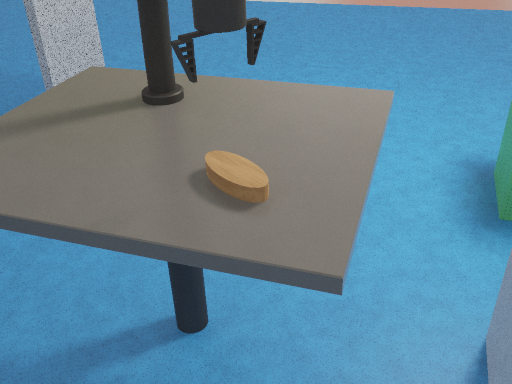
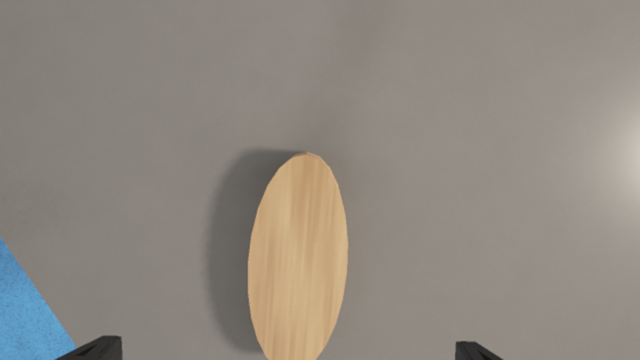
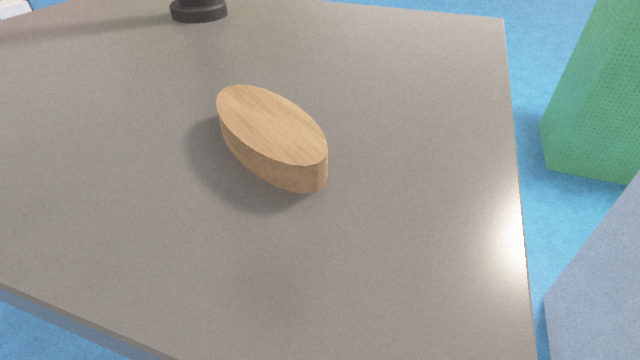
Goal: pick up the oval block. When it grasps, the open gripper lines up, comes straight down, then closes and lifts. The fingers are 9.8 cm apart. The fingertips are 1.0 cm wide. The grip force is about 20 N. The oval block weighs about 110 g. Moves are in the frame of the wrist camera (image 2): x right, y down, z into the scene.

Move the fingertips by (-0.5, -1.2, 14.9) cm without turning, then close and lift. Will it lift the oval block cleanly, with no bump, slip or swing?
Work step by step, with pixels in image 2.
Open fingertips: (221, 240) and (373, 243)
Their height above the table: 2.0 cm
Way in: clear.
The fingers overlap it by 0.5 cm from their tips.
Width at the pads: 6.1 cm
Once gripped, the pads press on it head-on.
Weight: about 110 g
Center of mass: (298, 261), 1.5 cm horizontally from the middle of where it's gripped
The pads can hold that.
Answer: Yes.

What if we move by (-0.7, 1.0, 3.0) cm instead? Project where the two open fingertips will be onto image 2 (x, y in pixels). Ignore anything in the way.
(140, 345) and (408, 349)

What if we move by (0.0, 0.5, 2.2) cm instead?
(152, 339) and (434, 344)
